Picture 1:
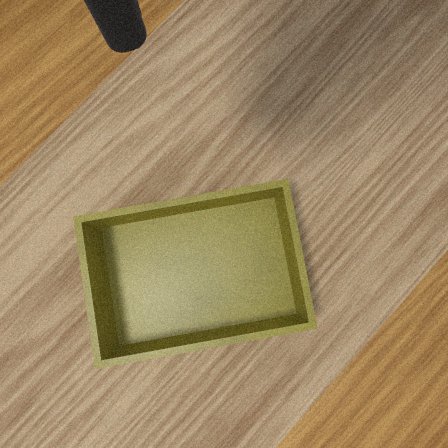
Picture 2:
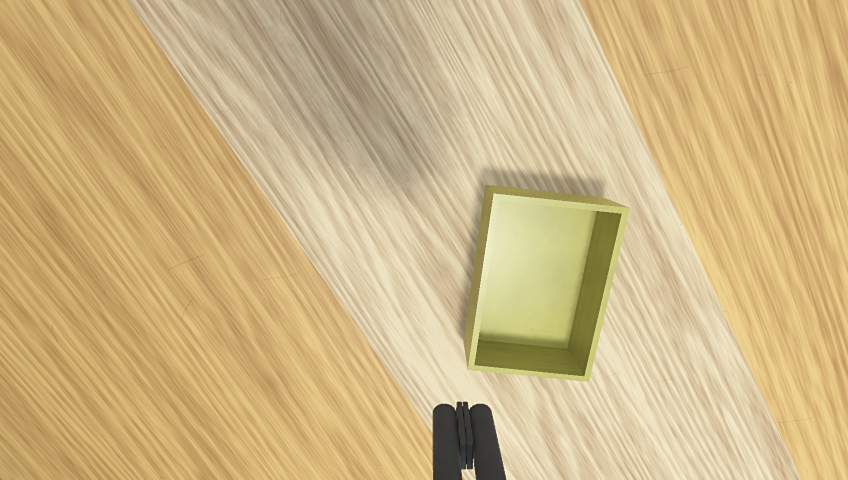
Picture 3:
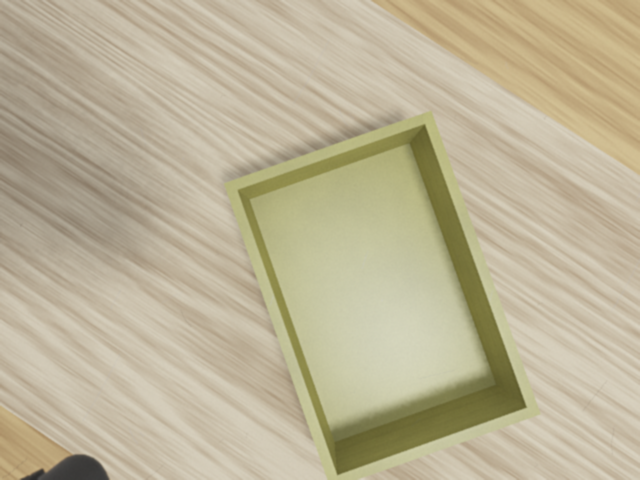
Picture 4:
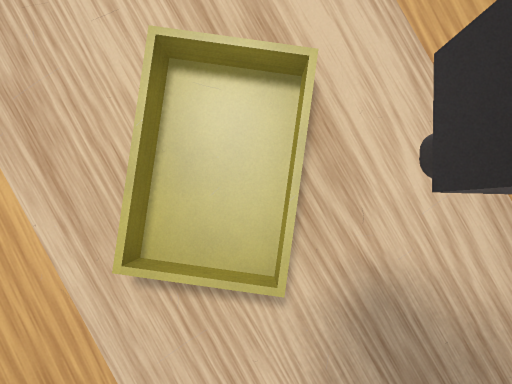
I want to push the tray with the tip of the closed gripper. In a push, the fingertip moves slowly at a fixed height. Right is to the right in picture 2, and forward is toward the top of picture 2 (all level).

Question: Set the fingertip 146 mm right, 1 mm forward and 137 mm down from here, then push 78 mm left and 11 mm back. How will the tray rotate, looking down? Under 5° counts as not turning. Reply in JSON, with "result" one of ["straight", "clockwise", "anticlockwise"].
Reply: {"result": "straight"}
